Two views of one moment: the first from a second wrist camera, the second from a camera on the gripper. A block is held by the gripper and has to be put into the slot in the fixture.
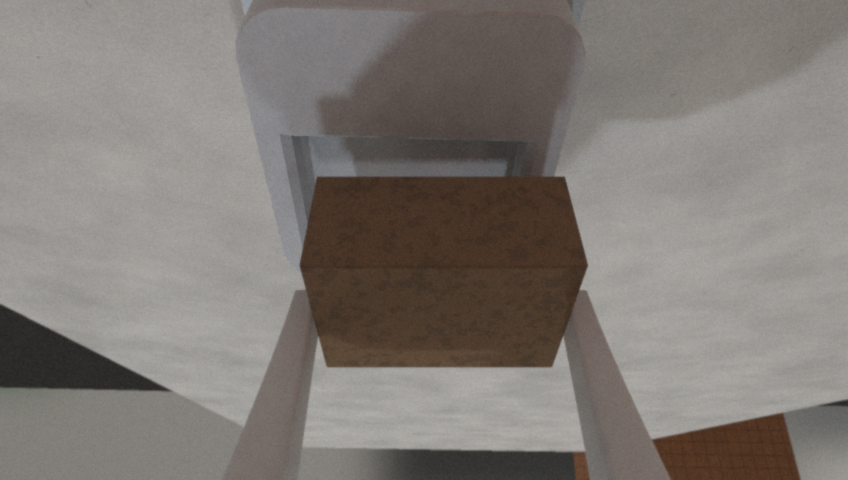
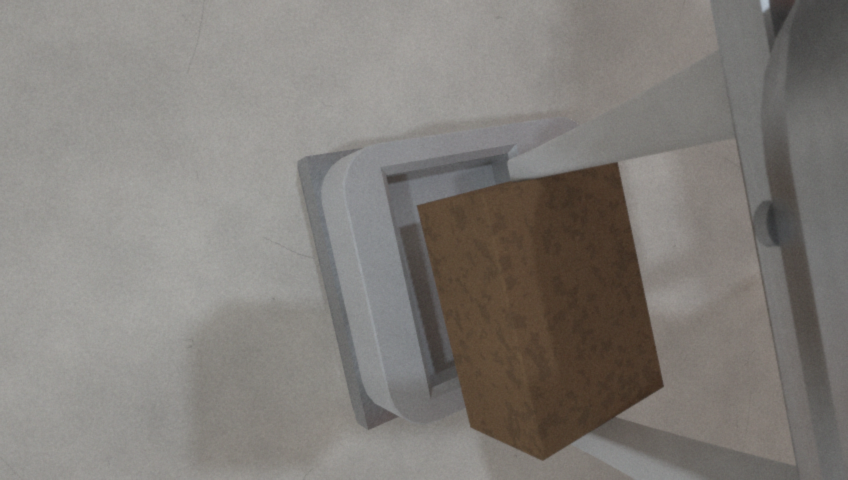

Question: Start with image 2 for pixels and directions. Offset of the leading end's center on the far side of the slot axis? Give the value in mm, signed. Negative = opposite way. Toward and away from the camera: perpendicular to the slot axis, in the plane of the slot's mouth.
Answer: 2.2
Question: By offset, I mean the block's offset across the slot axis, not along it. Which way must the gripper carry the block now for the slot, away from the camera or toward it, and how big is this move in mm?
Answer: Toward the camera, 2.2 mm.
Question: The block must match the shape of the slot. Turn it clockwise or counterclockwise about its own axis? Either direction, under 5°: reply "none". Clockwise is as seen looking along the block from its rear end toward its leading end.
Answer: none
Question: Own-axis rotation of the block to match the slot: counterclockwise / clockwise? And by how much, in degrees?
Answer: 2° clockwise
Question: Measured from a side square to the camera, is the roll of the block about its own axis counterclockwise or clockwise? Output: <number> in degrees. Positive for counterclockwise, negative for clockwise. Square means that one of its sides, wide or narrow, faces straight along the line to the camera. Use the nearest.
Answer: 21
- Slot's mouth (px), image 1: (408, 205)
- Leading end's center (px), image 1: (439, 234)
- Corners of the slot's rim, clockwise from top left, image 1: (289, 141), (528, 147), (504, 256), (310, 252)
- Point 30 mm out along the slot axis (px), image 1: (406, 304)
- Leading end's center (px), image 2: (505, 294)
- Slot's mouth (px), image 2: (476, 264)
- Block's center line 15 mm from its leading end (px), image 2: (548, 297)
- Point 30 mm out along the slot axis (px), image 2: (559, 264)
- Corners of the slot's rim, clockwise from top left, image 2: (389, 174), (512, 151), (549, 341), (436, 389)
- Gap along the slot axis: 9.7 mm
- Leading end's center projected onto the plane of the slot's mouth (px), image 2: (482, 292)
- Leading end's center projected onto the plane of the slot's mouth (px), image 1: (438, 205)
